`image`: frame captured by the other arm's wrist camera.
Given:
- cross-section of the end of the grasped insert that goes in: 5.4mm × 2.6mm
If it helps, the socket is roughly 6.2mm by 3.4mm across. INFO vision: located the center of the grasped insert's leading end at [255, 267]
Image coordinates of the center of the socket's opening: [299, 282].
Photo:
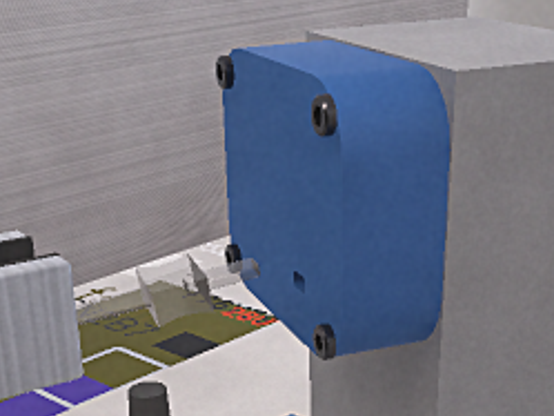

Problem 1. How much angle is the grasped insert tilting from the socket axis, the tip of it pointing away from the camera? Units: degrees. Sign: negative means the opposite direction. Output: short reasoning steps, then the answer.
If it were straight, the grasped insert would be seen about 72° from end-on
It's seen about 77° from end-on
Its rear end leans 77 - 72 = 5° away from the camera, so its tip points toward the camera
=> -5
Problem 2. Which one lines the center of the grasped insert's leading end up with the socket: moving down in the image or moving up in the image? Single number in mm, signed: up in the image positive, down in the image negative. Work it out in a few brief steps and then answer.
Tip at [255, 267], socket at [299, 282]
Gap along the axis ≈ 7.7 mm
Pushed straight in, it lands at [292, 261]
Its miss has a component of 21.3 px up in the image
Scale that way ≈ 5.19 px/mm
Offset = 21.3 / 5.19 = 4.1 mm
=> -4.1
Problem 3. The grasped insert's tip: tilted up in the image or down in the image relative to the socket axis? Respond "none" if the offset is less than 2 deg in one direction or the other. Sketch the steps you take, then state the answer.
Tip at [255, 267]
30 mm back along its center line: [105, 307]
If it were straight, that would be at [103, 290]
The difference has a component of 17.9 px down in the image
At about 5.41 px/mm, that's 17.9 / 5.41 = 3.3 mm
Its rear end leans asin(3.3 / 30) = 6° that way, so its tip points up in the image
=> up
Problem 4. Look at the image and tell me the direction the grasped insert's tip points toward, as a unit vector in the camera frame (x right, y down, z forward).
[0.95, -0.28, 0.16]
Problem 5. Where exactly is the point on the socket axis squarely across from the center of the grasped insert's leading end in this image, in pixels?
[262, 287]
